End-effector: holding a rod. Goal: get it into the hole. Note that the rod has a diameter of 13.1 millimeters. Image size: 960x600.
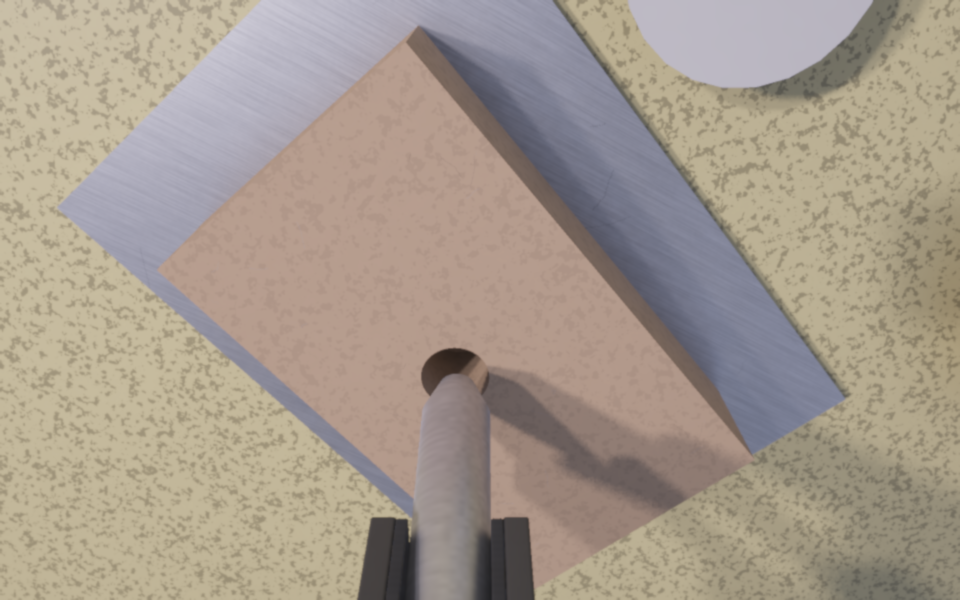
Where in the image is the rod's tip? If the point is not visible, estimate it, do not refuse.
[457, 386]

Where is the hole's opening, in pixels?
[455, 377]

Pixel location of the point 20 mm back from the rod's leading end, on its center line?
[454, 464]

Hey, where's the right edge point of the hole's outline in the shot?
[489, 379]

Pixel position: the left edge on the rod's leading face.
[439, 386]

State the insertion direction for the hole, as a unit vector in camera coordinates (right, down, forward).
[0.00, -0.44, 0.90]

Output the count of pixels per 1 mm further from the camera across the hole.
4.1

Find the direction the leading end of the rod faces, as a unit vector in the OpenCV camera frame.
[0.01, -0.60, 0.80]

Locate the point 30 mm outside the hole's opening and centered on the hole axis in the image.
[449, 469]

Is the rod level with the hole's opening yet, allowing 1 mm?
no

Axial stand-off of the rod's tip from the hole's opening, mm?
6.4 mm

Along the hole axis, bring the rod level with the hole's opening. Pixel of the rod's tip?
[458, 370]

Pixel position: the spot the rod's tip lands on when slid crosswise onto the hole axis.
[454, 394]

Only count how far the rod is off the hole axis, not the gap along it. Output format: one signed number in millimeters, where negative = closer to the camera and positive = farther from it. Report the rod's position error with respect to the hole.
-1.9

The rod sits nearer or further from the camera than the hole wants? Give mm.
Nearer, 1.9 mm.

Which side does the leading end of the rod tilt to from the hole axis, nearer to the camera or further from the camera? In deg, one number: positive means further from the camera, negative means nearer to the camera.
-10.6
